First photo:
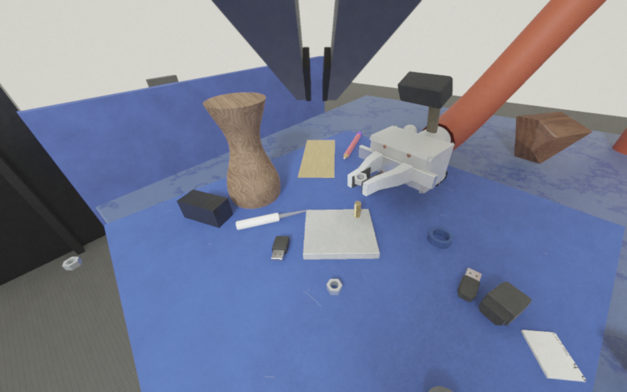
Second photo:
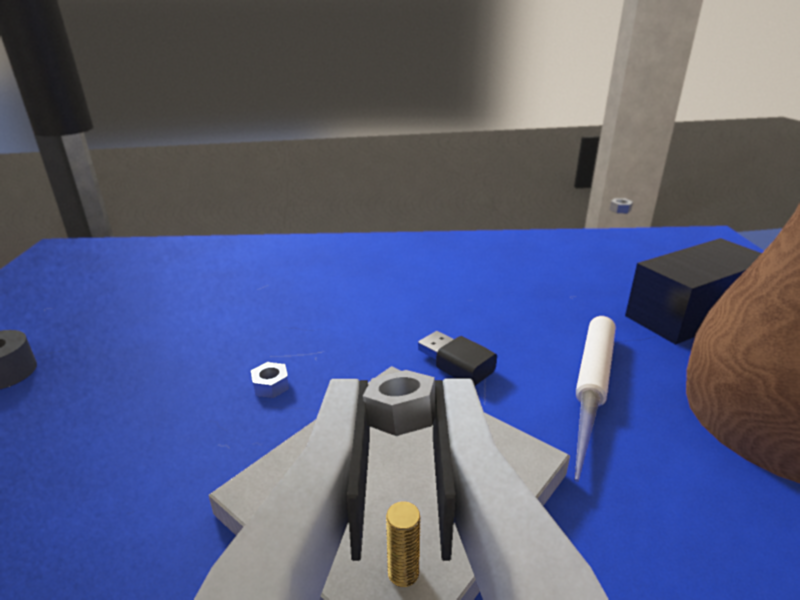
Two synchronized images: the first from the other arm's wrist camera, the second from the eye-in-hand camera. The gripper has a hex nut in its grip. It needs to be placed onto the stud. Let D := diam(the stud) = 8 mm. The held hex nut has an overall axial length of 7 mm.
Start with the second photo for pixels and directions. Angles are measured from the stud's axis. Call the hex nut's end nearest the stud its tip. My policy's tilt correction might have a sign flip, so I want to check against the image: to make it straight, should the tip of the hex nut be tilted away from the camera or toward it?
The tip should be tilted away from the camera.
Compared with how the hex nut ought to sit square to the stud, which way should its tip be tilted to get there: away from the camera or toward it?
Away from the camera
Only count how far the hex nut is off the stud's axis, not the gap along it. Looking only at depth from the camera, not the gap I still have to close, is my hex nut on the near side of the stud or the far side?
It's on the near side.
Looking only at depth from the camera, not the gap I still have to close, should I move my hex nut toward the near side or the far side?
Toward the far side.
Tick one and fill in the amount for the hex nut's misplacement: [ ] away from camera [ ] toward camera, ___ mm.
Toward camera, 1 mm
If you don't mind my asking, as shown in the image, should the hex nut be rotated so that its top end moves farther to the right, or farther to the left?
Its top end should move 6° farther to the right.
